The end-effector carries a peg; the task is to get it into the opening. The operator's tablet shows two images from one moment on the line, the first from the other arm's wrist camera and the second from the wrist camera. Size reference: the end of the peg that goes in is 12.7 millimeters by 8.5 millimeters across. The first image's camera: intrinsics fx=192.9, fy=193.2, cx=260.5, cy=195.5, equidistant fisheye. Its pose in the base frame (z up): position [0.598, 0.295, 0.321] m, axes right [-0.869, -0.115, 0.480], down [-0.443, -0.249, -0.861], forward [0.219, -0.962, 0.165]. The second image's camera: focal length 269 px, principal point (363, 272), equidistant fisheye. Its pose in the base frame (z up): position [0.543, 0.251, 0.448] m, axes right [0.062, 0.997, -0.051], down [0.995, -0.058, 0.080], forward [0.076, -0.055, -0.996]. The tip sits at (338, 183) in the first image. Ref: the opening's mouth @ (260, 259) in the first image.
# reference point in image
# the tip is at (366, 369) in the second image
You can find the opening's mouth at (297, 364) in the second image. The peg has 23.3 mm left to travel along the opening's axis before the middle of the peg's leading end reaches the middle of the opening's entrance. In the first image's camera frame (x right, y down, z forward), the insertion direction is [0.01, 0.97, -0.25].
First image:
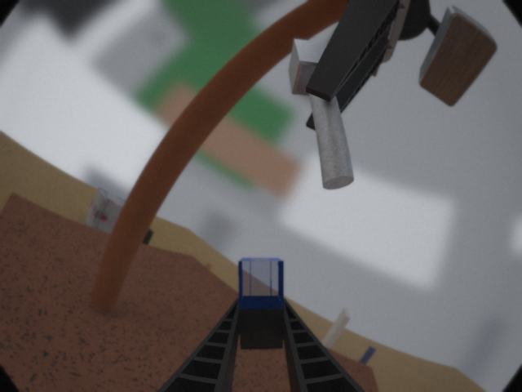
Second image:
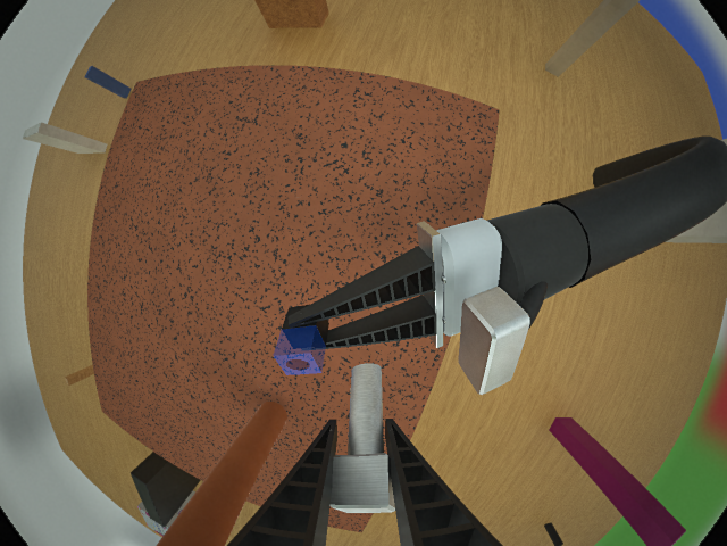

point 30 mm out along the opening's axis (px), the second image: (287, 410)
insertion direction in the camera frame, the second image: [0.01, -0.56, 0.83]

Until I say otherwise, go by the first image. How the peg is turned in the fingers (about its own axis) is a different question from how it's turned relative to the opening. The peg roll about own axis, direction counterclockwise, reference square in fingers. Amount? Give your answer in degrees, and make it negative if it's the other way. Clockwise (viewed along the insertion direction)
13.2
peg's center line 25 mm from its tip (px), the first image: (325, 113)
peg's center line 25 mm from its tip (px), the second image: (365, 422)
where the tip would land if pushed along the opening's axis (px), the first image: (343, 267)

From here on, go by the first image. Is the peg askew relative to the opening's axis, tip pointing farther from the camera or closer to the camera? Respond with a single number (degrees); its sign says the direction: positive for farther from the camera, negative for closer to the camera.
0.0
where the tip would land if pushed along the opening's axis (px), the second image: (366, 330)

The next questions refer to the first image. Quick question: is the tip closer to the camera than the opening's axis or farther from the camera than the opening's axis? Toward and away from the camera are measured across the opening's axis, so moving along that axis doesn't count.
closer

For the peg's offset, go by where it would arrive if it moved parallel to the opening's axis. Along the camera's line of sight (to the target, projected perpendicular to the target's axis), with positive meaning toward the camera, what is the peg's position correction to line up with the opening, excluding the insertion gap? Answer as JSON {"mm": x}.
{"mm": -40.8}
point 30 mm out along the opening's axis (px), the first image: (260, 198)

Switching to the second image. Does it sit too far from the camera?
No.

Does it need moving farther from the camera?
Yes.

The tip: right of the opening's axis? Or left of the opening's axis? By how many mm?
33.6 mm right
